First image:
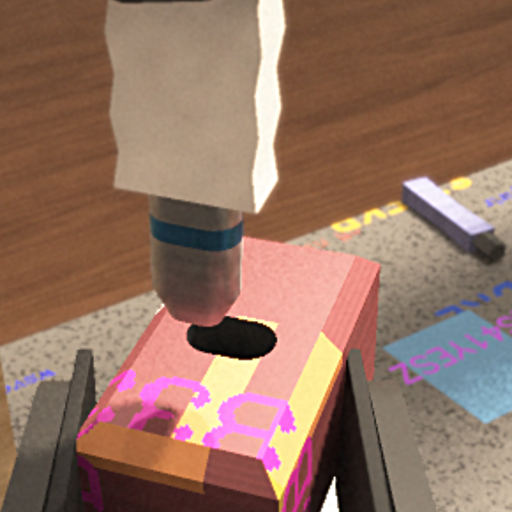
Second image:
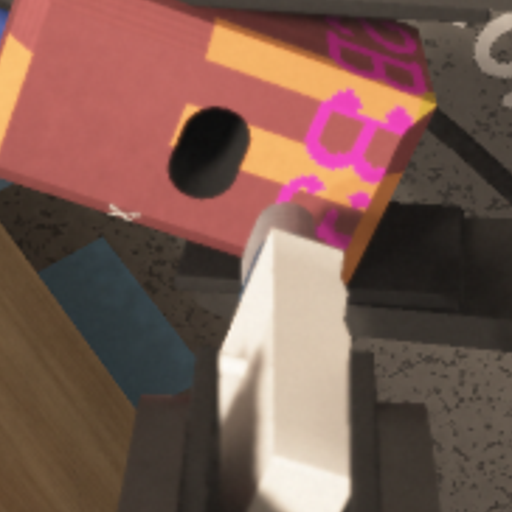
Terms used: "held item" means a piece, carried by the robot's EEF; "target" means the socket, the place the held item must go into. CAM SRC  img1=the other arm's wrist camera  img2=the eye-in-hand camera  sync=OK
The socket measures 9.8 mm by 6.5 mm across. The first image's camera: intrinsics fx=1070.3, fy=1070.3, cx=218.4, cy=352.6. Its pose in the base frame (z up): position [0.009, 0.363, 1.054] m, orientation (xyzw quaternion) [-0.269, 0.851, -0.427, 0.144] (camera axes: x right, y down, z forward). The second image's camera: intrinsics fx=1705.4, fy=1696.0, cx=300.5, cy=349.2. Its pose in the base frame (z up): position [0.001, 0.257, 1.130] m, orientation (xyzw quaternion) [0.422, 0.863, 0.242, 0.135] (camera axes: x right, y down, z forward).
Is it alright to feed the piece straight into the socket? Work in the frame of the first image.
No. Swing the piece's tail end 3 deg left, pivoting on its tip. Move the piece 3.4 mm right and 6.1 mm away from the camera. Then slide it straight in.
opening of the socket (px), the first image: (231, 337)
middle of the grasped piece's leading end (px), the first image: (196, 314)
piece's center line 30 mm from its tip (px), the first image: (195, 8)
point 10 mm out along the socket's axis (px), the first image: (227, 259)
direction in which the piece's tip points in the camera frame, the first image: [-0.01, 0.78, 0.63]
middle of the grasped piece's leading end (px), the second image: (279, 227)
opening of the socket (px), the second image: (209, 153)
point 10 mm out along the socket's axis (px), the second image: (208, 206)
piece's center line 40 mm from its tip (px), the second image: (281, 487)
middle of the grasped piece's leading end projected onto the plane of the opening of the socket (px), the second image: (276, 183)
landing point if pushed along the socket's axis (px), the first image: (201, 377)
